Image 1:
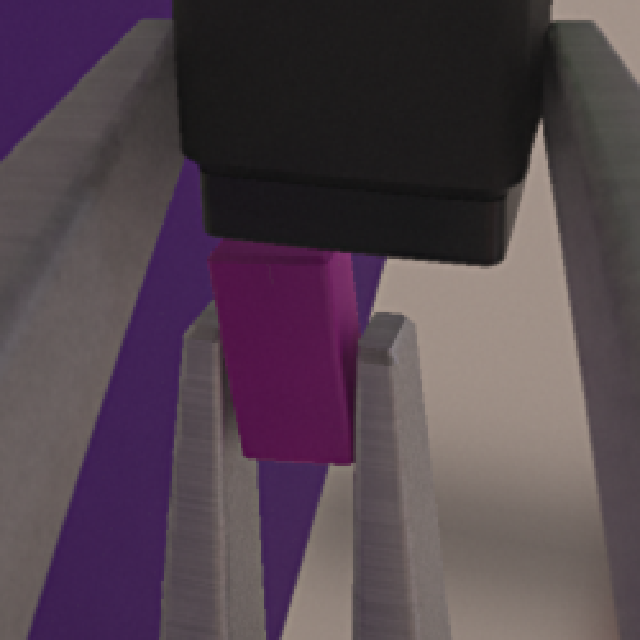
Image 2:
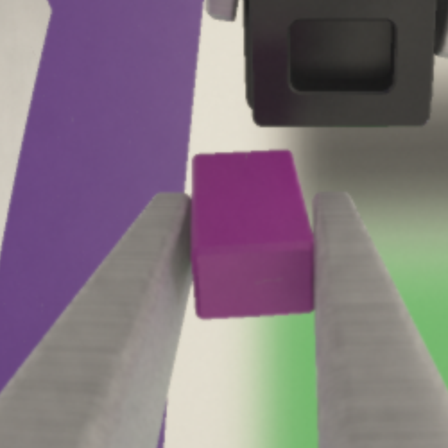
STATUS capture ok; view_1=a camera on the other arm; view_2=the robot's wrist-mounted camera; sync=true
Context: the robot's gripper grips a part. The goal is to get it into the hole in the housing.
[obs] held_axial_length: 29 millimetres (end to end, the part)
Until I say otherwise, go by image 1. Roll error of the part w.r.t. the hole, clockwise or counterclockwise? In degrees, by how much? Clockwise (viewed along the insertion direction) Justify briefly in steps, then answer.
Across its tip, its midline runs from (224, 237) to (331, 239)
Matched to the hole, that would run from (224, 237) to (331, 239)
So it's rolled about 0°
=> 0°
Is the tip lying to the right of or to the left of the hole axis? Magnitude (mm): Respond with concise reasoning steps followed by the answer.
Tip at (277, 238), hole at (375, 196)
Gap along the axis ≈ 14.2 mm
Pushed straight in, it lands at (272, 126)
Its miss has a component of 101.2 px left
Scale that way ≈ 9.53 px/mm
Offset = 101.2 / 9.53 = 10.6 mm
=> left, 10.6 mm
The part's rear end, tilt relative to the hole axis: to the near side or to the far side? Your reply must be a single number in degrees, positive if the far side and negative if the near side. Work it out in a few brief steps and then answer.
Tip at (277, 238)
20 mm back along its center line: (299, 385)
If it were straight, that would be at (285, 378)
The difference has a component of 7.4 px to the near side
At about 4.68 px/mm, that's 7.4 / 4.68 = 1.6 mm
Its rear end leans asin(1.6 / 20) = 5° that way, so its tip points to the far side
=> -5
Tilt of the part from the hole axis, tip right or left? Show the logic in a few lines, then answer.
Tip at (277, 238)
20 mm back along its center line: (299, 385)
If it were straight, that would be at (285, 378)
The difference has a component of 14.1 px right
At about 8.18 px/mm, that's 14.1 / 8.18 = 1.7 mm
Its rear end leans asin(1.7 / 20) = 5° that way, so its tip points left
=> left
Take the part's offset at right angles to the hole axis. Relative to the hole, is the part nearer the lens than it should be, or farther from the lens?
Farther
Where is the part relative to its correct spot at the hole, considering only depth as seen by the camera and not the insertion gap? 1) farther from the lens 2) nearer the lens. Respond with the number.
1
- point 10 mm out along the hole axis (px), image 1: (376, 282)
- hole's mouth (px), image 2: (342, 57)
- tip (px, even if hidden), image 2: (243, 181)
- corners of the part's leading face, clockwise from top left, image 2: (196, 156), (287, 151), (288, 205), (199, 210)
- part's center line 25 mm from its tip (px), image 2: (253, 268)
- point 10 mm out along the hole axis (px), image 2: (345, 81)
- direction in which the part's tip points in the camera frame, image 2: [-0.09, -0.38, 0.92]
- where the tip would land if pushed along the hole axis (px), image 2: (247, 139)
